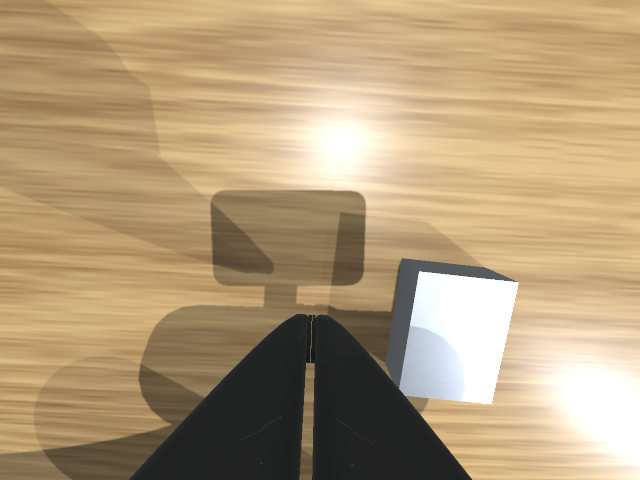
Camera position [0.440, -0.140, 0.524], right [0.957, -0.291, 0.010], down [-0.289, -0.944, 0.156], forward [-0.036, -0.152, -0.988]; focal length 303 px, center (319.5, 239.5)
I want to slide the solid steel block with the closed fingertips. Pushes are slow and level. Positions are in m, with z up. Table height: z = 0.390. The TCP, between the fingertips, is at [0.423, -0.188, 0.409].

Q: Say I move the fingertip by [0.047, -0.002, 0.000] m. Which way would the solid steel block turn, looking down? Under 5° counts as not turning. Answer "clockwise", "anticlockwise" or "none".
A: clockwise

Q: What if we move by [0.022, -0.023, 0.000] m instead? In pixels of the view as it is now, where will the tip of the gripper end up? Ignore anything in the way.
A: [378, 354]

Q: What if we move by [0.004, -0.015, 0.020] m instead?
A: [334, 381]
